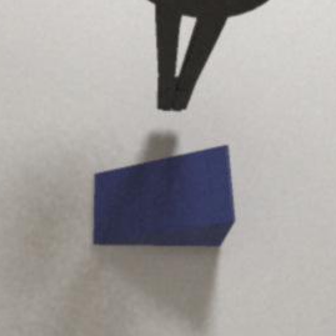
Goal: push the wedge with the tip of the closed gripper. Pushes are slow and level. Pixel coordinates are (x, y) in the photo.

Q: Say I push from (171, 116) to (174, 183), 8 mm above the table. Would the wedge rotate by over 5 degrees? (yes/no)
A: no
